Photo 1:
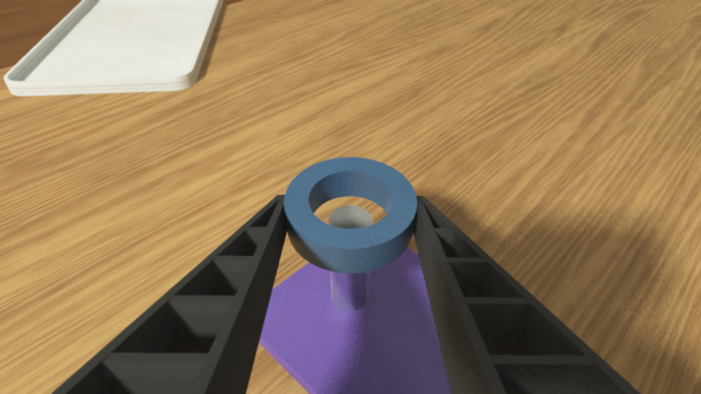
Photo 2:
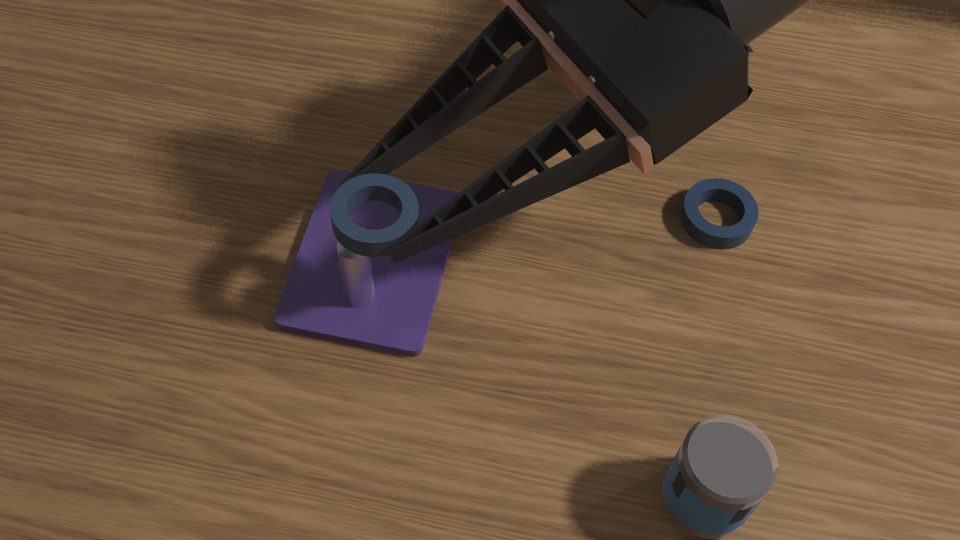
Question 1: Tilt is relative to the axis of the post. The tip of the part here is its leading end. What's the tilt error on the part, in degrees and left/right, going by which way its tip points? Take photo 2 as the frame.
2° left
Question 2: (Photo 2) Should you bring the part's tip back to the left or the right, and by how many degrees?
The right, 2°
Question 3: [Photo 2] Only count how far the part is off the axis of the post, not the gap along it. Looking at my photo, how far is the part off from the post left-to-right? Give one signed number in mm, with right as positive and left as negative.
+12.0 mm
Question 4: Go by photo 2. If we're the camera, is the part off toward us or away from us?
away from us
